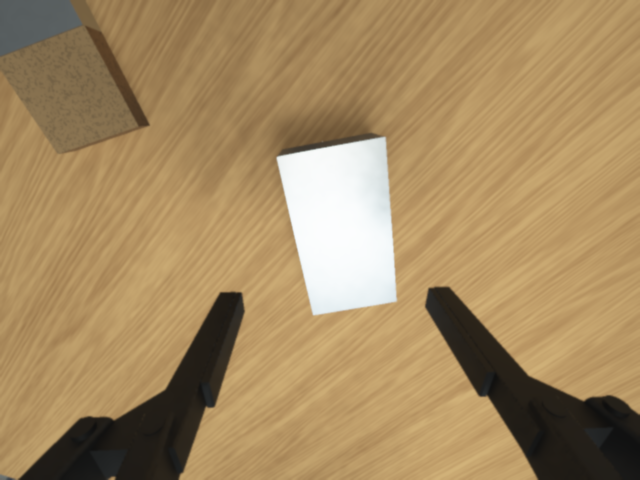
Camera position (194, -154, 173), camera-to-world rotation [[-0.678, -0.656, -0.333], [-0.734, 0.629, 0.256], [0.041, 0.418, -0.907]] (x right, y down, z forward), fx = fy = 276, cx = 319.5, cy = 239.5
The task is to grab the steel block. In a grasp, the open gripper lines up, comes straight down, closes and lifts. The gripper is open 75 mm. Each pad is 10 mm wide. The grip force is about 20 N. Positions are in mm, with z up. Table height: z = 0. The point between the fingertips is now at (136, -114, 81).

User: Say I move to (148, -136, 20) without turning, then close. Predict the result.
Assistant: It swings in the fingers, since they grip too far from its center of mass.

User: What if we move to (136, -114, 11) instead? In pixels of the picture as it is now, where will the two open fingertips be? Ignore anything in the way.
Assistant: (266, 233) and (383, 231)

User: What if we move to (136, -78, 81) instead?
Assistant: (188, 349) and (358, 343)

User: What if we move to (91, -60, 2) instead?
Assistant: (263, 312) and (360, 309)

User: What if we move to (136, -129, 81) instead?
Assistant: (269, 279) and (457, 275)
